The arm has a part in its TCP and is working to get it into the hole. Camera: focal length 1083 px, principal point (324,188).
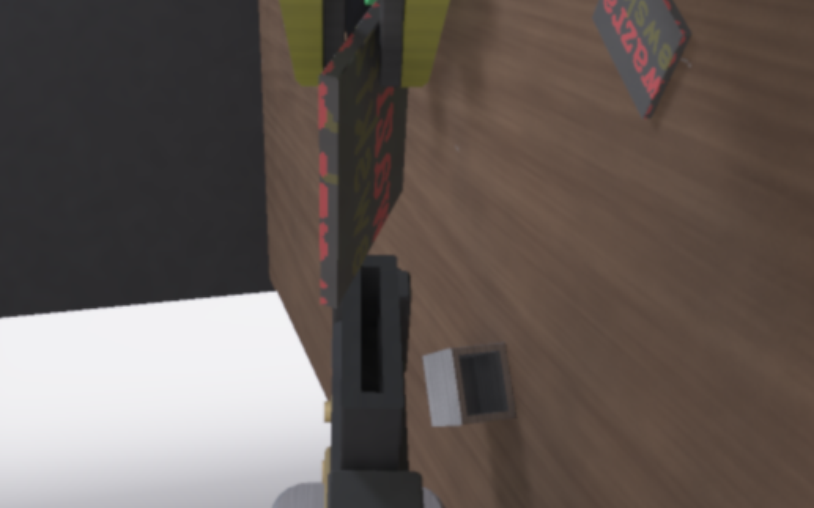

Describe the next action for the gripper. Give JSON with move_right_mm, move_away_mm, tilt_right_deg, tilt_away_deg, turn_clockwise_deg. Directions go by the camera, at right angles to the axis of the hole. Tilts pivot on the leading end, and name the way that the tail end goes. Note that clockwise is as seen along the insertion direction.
{"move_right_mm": 1.2, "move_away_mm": 6.5, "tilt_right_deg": 0, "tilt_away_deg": 0, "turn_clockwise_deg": -21}
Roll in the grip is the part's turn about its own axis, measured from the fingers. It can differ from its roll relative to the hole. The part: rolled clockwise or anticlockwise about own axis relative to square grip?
Clockwise
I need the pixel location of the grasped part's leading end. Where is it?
(364,244)
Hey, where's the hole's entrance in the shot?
(371,325)
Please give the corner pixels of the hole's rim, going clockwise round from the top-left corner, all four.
(360,266), (380,266), (383,392), (360,392)
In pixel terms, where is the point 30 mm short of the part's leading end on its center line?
(369,36)
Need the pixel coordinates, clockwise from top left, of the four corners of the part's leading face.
(388,187), (402,191), (337,310), (320,305)
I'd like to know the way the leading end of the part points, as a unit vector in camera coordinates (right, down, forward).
[0.00, 0.78, 0.62]
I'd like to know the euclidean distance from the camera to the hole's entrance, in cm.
15.5 cm
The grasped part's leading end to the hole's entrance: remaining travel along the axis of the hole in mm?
21 mm
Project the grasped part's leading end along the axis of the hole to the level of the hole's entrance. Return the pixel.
(361,359)
